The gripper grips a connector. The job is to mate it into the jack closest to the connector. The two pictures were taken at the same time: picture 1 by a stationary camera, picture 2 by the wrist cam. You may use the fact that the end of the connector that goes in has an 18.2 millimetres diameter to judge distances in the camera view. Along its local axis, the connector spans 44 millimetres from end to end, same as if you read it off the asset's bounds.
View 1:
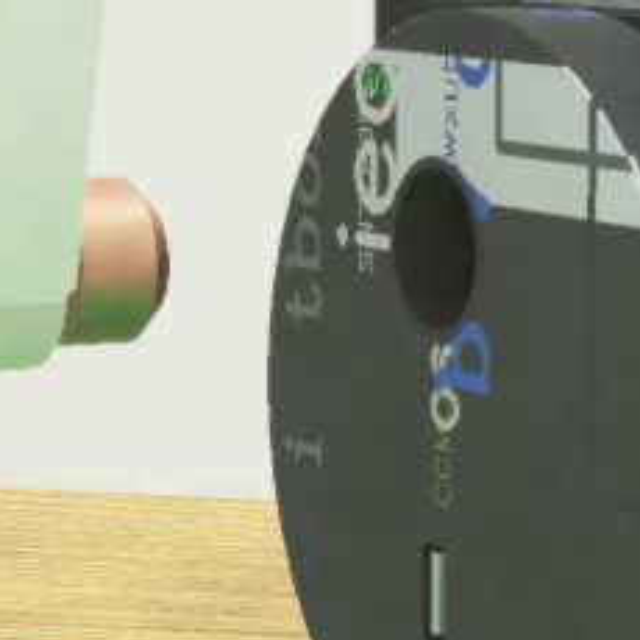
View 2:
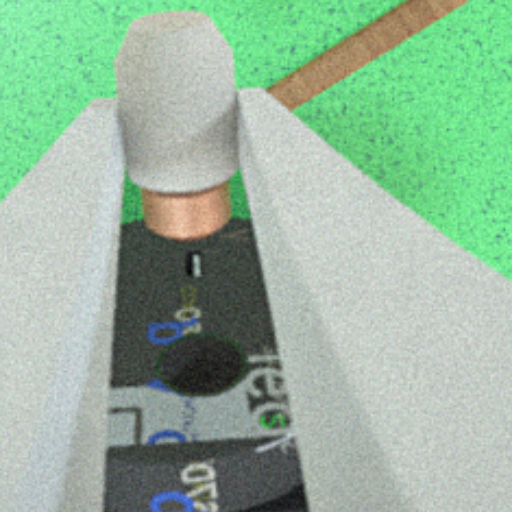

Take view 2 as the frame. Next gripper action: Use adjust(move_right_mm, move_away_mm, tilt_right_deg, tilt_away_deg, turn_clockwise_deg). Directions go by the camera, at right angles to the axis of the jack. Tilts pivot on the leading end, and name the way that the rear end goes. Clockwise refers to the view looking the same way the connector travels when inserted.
adjust(0.0, 0.1, 0, 0, 0)
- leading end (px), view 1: (144, 258)
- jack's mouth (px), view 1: (435, 249)
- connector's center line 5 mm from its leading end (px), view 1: (101, 260)
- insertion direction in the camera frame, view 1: [0.80, -0.10, 0.59]
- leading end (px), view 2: (188, 225)
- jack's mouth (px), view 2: (201, 363)
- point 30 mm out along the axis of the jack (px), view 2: (190, 251)
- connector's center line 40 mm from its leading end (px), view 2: (171, 40)
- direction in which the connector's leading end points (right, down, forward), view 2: [0.10, 0.92, 0.38]
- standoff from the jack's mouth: 36.6 mm
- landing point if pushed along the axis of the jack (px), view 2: (201, 363)
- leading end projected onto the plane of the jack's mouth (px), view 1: (435, 248)
